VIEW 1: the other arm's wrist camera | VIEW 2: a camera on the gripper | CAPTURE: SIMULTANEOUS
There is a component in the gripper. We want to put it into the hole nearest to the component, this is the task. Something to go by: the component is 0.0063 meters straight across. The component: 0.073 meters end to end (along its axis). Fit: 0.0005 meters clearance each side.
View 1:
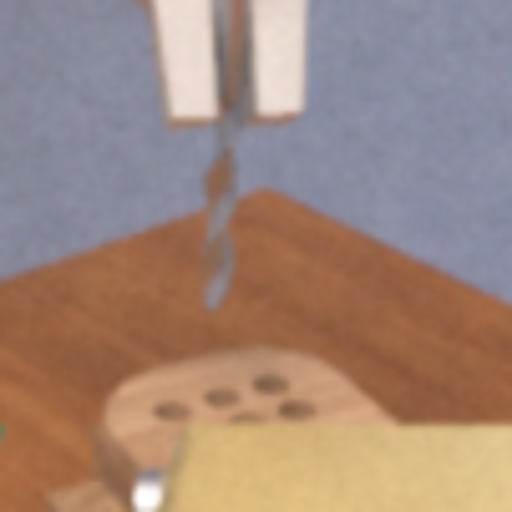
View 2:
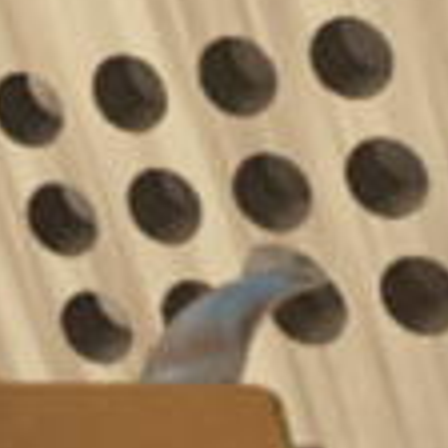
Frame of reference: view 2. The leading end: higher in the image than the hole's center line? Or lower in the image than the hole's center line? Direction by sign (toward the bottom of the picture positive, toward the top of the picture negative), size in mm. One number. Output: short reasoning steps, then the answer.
Leading end at (288, 264), hole at (386, 178)
Gap along the axis ≈ 20.8 mm
Pushed straight in, it lands at (384, 158)
Its miss has a component of 18.7 px toward the top of the picture
Scale that way ≈ 11.38 px/mm
Offset = 18.7 / 11.38 = 1.6 mm
Final answer: -1.6
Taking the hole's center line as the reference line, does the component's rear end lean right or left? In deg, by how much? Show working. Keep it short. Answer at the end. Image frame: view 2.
Leading end at (288, 264)
10 mm back along its center line: (227, 328)
If it were straight, that would be at (235, 323)
The difference has a component of 8.0 px left
At about 13.75 px/mm, that's 8.0 / 13.75 = 0.6 mm
Its rear end leans asin(0.6 / 10) = 3° that way, so its leading end points right
Final answer: Left, 3 degrees
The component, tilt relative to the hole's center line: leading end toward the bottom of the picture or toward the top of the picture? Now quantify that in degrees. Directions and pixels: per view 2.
Up, 3 degrees
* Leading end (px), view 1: (213, 300)
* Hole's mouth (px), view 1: (222, 398)
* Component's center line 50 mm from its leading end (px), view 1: (231, 45)
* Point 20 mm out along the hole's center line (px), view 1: (221, 303)
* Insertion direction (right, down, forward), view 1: [-0.04, 0.89, 0.45]
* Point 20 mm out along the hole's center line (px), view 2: (295, 280)
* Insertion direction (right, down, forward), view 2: [0.47, -0.27, 0.84]
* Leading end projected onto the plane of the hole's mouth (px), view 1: (213, 399)
